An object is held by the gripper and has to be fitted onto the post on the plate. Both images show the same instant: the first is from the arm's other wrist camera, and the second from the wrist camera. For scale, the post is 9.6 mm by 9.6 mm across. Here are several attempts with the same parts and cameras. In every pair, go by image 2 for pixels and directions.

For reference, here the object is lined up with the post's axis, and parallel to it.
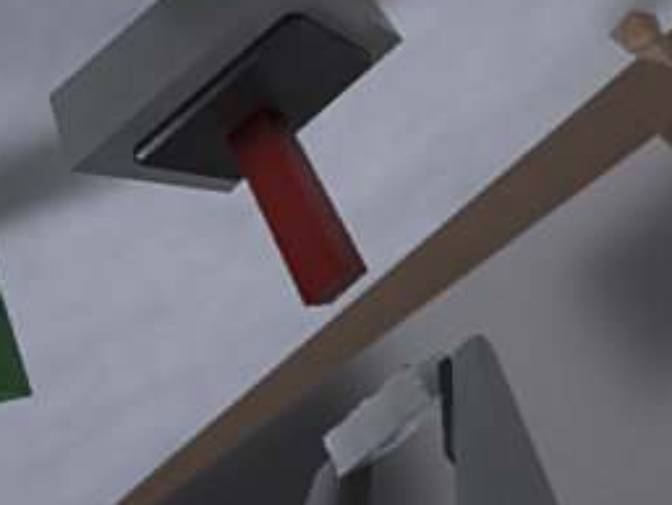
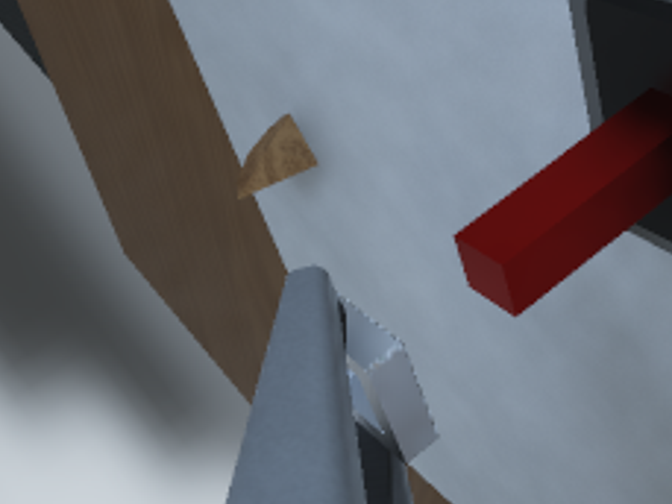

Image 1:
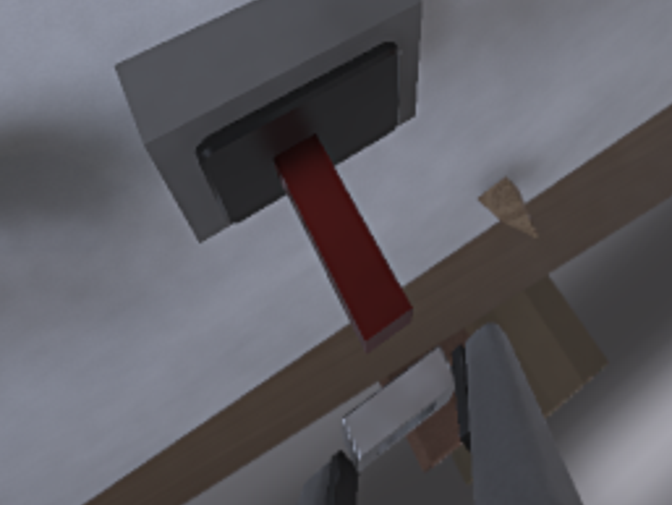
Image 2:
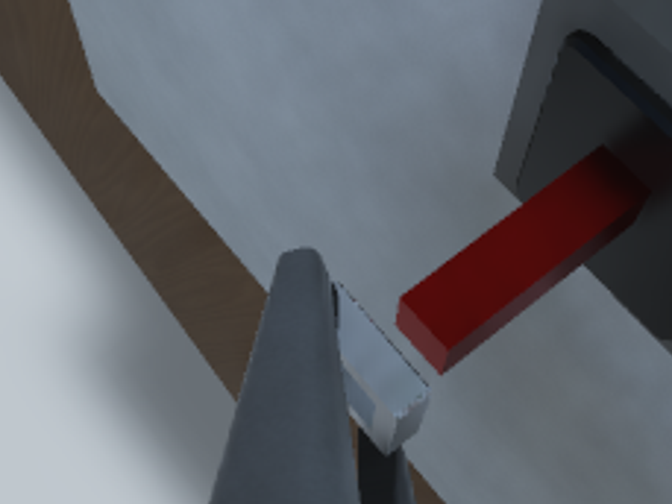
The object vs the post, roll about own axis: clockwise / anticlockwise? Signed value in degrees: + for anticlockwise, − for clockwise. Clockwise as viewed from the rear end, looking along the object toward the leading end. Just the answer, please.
-2
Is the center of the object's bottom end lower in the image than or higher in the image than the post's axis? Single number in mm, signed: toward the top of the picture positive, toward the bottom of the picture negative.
1.2
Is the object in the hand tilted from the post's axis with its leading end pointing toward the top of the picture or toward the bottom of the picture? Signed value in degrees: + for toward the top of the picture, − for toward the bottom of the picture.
-1
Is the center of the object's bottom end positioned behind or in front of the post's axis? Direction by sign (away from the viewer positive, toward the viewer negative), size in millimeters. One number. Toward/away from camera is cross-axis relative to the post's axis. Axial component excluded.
-4.3
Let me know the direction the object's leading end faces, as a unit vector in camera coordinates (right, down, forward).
[0.78, -0.58, 0.25]

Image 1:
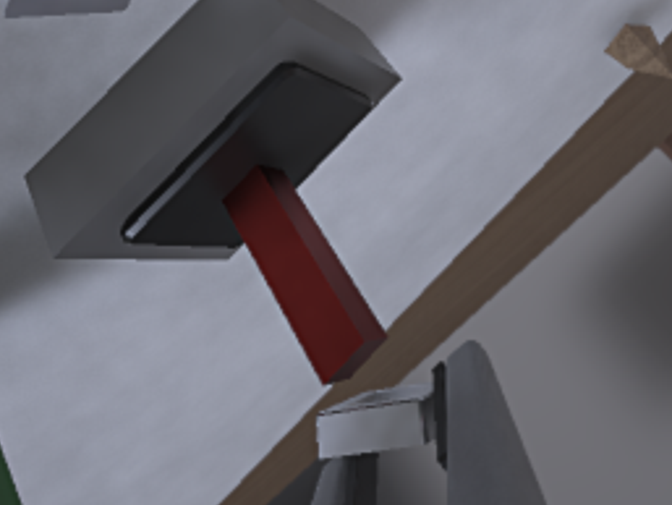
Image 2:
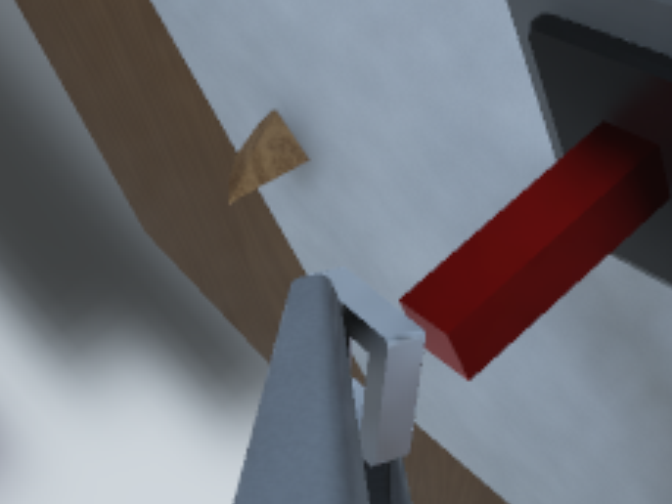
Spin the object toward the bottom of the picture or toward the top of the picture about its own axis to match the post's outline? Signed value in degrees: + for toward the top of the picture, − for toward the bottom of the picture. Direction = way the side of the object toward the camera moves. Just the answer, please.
0
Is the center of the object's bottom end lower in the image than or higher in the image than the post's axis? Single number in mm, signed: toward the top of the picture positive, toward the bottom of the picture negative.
3.0
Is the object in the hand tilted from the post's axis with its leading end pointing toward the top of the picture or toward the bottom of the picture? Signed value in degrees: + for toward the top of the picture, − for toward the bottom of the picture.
-22
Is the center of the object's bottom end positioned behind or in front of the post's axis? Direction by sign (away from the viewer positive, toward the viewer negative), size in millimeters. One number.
2.7
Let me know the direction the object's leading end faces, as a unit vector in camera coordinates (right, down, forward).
[0.84, -0.21, 0.50]

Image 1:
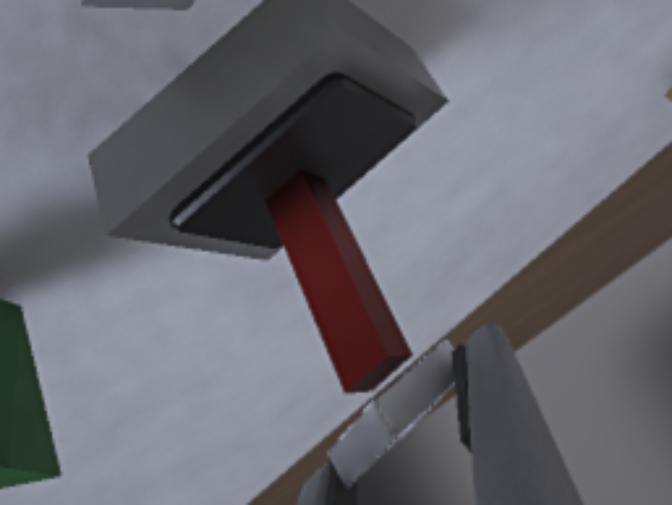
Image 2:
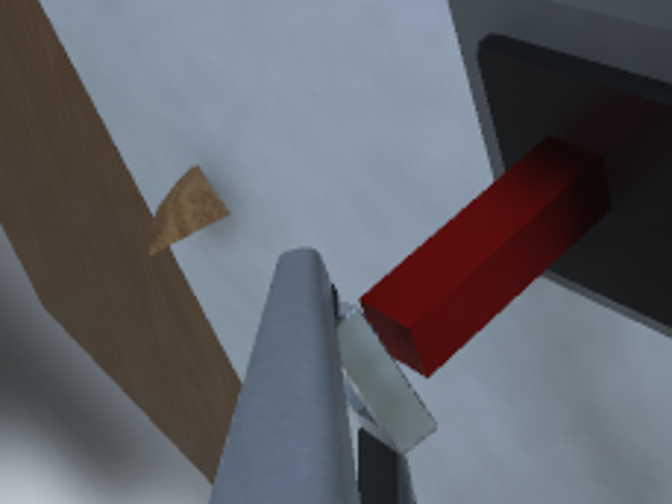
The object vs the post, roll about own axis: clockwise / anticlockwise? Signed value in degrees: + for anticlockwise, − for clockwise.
32
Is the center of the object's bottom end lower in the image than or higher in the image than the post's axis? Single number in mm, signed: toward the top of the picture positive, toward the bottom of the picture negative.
-0.7
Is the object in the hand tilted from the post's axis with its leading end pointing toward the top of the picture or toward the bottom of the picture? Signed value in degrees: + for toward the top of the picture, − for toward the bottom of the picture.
-5
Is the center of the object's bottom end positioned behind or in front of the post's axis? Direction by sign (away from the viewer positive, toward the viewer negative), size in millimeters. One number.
-0.3
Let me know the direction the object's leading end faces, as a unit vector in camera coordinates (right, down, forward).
[0.80, -0.58, 0.15]
